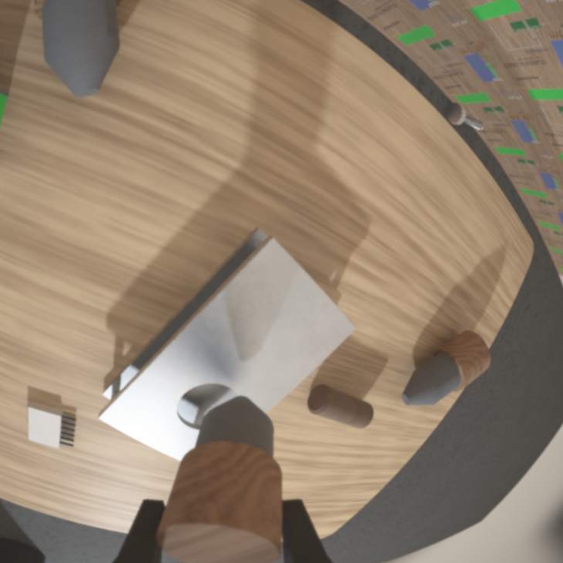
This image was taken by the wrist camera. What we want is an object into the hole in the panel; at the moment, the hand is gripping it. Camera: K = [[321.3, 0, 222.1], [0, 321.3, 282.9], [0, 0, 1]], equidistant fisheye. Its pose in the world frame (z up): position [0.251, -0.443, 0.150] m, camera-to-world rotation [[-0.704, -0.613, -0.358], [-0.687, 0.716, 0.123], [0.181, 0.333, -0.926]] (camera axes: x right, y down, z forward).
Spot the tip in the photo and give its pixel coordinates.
(241, 403)

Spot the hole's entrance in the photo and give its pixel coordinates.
(208, 408)

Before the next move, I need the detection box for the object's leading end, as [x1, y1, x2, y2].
[230, 395, 251, 411]

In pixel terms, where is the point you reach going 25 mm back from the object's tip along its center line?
(235, 440)

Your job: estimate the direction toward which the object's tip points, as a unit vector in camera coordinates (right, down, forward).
[0.14, -0.30, 0.94]

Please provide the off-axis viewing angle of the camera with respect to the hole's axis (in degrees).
43

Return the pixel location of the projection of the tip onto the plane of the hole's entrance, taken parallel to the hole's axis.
(236, 389)

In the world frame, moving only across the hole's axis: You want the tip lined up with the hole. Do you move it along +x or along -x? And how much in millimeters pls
3.0 mm +x

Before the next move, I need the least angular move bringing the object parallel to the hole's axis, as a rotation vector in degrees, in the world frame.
[11, -15, 0]

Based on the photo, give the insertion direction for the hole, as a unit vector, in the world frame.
[0.00, 0.00, -1.00]

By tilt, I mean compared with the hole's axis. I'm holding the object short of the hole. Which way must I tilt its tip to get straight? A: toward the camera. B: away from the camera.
A

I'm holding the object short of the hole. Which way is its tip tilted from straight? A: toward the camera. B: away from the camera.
B

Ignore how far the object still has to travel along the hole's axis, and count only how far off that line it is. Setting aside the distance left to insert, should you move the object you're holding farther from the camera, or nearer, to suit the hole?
Farther

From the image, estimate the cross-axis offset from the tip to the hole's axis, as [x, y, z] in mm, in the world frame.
[3.0, 17.5, 0.0]

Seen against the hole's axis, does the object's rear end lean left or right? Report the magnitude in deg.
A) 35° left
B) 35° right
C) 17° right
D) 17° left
D

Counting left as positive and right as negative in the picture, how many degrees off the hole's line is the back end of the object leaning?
17°
